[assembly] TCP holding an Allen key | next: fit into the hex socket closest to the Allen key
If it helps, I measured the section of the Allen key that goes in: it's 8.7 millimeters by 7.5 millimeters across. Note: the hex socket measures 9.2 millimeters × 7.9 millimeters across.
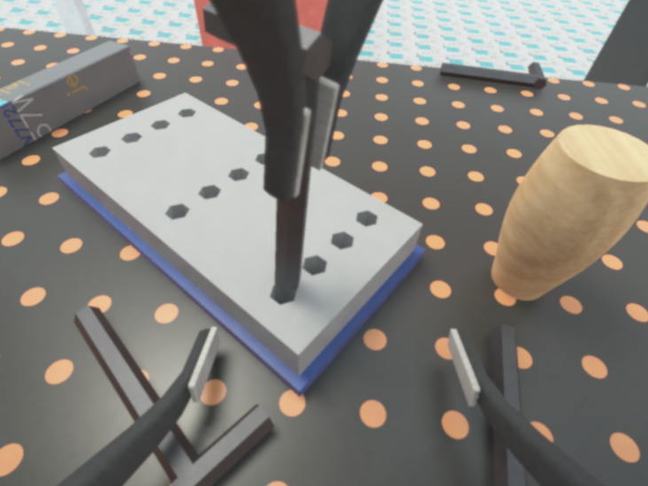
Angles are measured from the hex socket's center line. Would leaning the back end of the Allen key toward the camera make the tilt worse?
No
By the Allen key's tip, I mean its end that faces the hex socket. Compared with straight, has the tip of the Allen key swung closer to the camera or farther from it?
closer
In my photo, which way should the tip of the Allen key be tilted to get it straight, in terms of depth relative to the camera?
Away from the camera
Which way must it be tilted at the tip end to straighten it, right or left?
right
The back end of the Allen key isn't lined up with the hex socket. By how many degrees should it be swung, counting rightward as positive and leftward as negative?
-4.1°
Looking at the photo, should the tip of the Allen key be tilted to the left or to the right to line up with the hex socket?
To the right.
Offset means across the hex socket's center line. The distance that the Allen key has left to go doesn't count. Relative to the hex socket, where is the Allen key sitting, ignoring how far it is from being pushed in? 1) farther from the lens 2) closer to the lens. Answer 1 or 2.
1
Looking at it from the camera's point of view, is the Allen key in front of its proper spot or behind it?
behind
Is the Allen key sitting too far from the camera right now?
Yes
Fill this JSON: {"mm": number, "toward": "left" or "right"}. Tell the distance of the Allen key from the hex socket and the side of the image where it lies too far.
{"mm": 1, "toward": "right"}
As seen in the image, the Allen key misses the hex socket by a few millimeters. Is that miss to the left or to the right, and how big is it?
To the right, 1 mm
